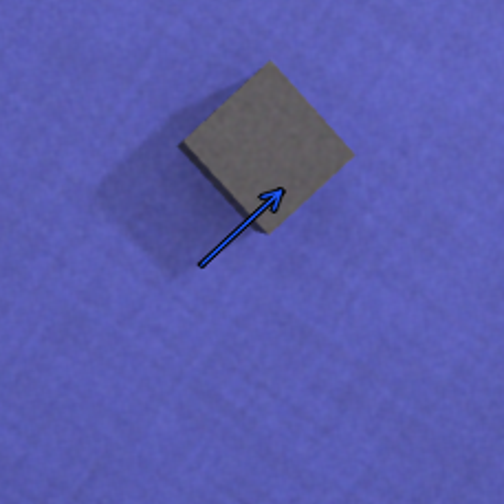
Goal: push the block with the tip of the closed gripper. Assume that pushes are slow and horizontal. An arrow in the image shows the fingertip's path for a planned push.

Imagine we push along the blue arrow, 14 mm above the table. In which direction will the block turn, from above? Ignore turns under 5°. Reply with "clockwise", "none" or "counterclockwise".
counterclockwise
